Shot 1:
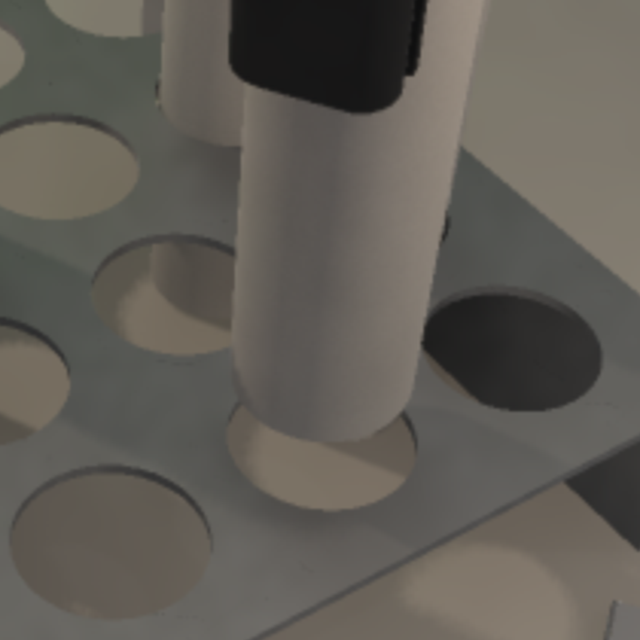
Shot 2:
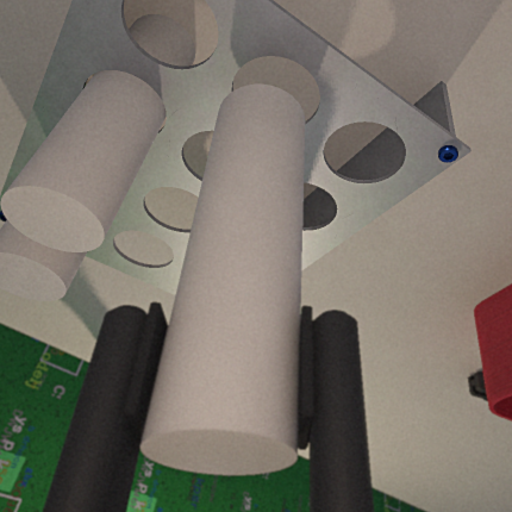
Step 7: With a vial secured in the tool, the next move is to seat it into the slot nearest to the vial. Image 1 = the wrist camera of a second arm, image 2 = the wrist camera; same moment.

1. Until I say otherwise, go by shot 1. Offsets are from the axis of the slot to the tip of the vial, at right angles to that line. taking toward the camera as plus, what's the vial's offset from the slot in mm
-3.4 mm
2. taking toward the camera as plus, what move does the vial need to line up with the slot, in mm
+3.4 mm
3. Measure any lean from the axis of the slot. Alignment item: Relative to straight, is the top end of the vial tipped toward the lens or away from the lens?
The top end is tipped 5° toward the lens.
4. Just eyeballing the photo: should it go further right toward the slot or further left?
It should go further right.
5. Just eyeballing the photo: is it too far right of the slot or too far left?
It's too far left.
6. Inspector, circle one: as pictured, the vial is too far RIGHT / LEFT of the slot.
Left
